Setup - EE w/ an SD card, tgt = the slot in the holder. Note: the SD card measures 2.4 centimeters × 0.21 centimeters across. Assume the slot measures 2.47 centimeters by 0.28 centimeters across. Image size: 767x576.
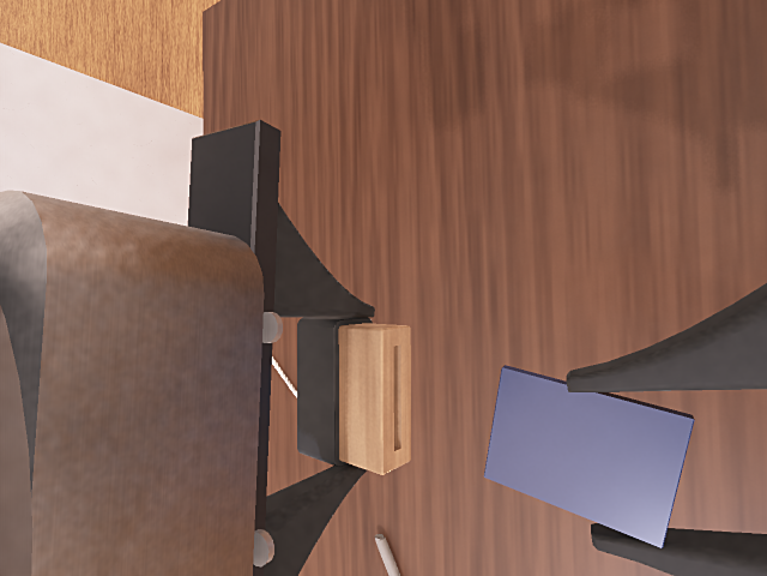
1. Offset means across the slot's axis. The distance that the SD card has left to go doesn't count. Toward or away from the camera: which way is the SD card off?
Away from the camera
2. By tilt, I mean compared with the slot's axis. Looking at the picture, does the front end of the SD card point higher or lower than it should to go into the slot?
higher
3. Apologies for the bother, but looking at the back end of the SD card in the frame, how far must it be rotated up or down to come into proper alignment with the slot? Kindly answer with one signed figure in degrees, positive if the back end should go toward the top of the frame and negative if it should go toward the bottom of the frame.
+7°
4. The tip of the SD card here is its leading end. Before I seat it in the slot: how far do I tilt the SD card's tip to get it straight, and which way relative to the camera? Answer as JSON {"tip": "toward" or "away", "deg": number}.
{"tip": "away", "deg": 13}
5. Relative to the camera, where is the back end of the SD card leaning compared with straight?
Away from the camera
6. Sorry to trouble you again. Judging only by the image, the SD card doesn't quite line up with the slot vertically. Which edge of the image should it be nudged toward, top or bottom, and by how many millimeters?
Top, 1.1 mm
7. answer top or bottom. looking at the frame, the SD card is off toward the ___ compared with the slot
bottom
